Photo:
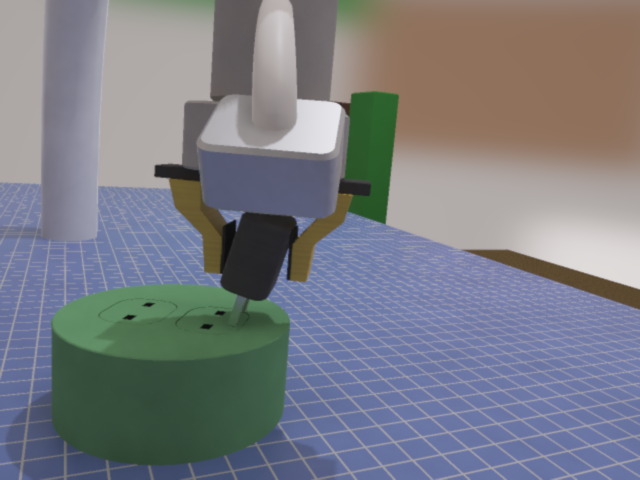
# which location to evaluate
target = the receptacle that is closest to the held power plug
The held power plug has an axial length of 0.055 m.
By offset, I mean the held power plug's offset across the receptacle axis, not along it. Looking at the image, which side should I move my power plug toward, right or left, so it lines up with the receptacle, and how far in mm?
Left, 11.8 mm
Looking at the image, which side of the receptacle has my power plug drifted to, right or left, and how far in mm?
Right, 11.8 mm
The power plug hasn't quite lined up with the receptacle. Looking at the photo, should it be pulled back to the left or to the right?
It should be pulled back to the left.
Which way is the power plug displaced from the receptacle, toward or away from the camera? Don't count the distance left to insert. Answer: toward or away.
away
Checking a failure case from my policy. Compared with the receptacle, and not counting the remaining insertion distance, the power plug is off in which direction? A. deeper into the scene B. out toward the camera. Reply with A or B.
A
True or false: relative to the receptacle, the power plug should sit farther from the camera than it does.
False
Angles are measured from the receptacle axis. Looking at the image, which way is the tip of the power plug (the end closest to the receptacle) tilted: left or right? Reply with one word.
left
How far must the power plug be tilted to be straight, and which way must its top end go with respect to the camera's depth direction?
4 degrees, top end away from the camera
